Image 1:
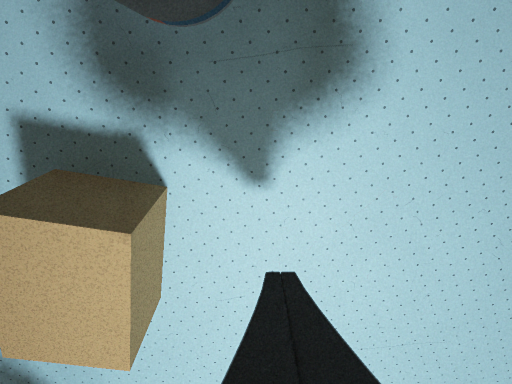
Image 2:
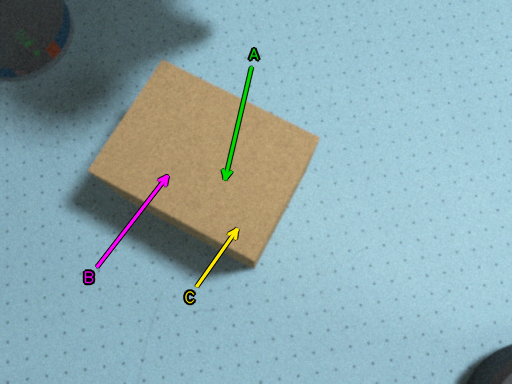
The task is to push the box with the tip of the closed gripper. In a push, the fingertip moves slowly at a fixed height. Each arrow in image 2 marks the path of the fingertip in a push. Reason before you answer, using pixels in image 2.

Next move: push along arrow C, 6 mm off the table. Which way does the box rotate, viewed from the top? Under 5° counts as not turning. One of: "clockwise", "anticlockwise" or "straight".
Center of mass: (211, 171)
Path: (197, 285) to (236, 229)
Looking along the push, its line passes 25 mm right of the center of mass.
Pushing on the right turns it counterclockwise.
Answer: anticlockwise
